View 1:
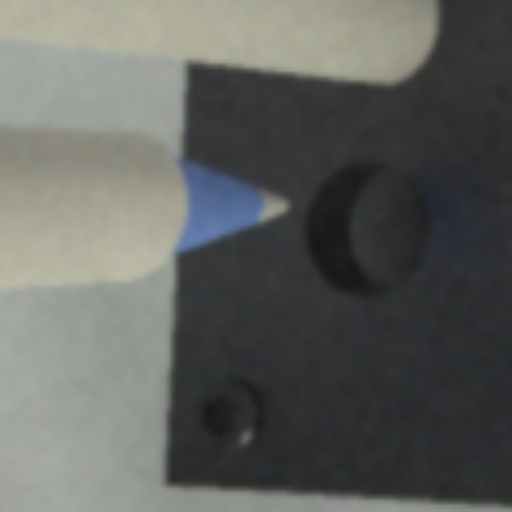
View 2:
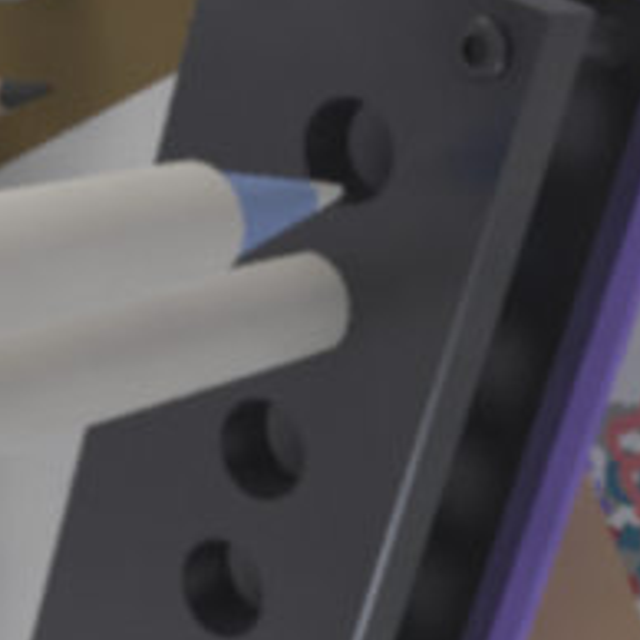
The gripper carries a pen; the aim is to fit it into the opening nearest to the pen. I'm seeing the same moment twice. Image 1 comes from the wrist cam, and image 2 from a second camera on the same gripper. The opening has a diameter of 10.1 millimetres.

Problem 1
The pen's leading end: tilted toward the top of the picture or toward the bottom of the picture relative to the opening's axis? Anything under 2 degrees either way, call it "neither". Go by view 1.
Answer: neither
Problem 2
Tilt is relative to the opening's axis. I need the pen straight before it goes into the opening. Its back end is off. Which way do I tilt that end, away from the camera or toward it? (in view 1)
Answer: Toward the camera.
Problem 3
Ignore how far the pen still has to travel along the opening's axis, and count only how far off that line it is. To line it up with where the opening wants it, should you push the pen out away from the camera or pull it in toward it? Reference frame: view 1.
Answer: Pull in
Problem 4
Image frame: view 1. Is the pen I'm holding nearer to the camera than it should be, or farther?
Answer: It's farther than it should be.
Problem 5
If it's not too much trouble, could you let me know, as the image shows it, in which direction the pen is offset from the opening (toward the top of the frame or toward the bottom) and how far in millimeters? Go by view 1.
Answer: Toward the top of the frame, 1.8 mm
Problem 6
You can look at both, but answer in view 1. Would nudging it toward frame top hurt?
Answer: Yes
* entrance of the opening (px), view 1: (367, 229)
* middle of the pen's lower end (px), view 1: (282, 205)
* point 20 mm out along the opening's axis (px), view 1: (234, 232)
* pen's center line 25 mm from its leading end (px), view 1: (75, 205)
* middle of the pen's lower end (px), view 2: (337, 191)
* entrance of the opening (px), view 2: (348, 151)
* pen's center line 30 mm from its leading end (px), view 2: (106, 240)
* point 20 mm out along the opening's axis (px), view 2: (206, 171)
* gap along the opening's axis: 6.1 mm
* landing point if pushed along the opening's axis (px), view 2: (376, 184)
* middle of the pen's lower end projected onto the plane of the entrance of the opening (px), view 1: (321, 205)
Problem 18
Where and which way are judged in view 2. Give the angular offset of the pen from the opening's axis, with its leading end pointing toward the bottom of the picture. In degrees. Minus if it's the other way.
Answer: -1
